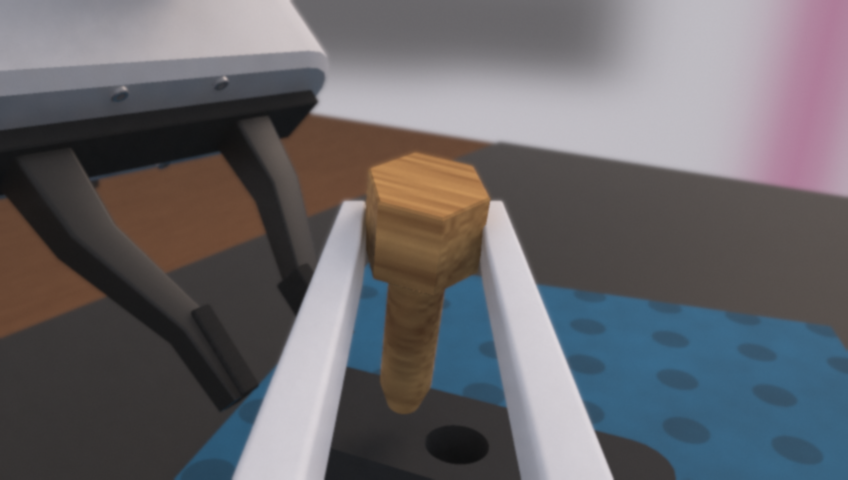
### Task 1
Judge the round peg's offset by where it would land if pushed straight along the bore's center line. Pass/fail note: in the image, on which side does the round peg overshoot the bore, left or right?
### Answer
Left

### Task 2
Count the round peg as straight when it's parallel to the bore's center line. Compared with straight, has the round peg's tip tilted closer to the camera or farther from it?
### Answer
Farther from the camera.

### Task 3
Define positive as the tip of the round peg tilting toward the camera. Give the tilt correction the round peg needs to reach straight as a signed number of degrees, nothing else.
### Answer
16

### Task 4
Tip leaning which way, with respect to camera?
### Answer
Away from the camera.

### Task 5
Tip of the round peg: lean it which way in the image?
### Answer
Right

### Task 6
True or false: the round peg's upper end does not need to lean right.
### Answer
true

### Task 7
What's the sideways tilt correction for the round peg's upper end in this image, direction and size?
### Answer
Left, 3°

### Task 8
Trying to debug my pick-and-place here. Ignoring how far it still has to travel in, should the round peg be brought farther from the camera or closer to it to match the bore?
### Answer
Closer
